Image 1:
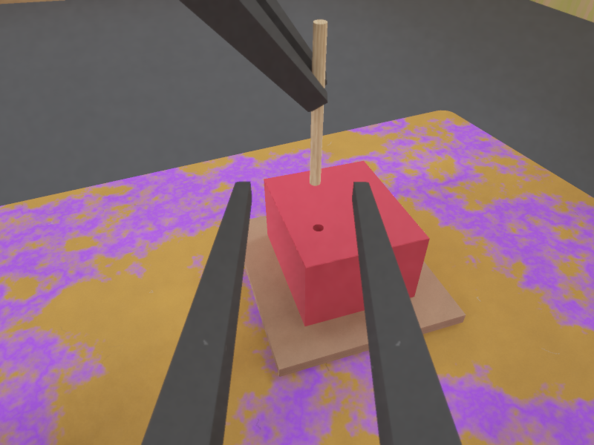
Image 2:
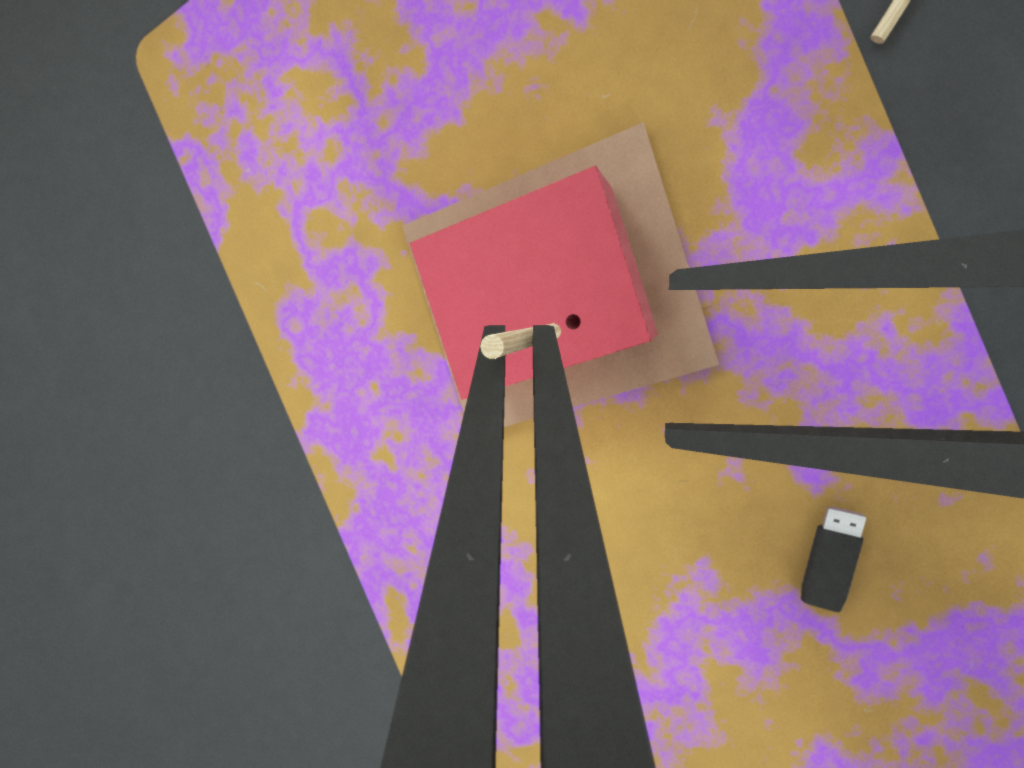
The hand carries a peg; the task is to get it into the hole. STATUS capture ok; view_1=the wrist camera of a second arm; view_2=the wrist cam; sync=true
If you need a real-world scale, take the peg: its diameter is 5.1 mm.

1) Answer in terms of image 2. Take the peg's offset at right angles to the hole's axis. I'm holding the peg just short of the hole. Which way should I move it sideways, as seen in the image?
Right.
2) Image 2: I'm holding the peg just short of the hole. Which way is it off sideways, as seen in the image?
Left.
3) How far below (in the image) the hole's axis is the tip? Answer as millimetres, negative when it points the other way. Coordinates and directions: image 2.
2.2
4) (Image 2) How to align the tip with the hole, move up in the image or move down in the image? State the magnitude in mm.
2.2 mm up
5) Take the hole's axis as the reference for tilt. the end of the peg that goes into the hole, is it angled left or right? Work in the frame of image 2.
left
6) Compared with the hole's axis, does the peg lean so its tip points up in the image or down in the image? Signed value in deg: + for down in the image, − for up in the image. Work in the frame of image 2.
0
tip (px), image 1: (315, 182)
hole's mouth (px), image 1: (318, 227)
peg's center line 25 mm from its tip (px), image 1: (316, 136)
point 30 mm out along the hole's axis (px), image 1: (319, 178)
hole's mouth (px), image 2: (573, 321)
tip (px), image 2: (553, 331)
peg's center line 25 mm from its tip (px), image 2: (537, 335)
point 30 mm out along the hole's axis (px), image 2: (555, 325)
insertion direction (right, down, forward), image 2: [0.29, -0.13, 0.95]
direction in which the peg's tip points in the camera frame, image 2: [0.25, -0.13, 0.96]
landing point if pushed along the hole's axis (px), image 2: (569, 327)
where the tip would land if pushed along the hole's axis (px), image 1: (314, 226)
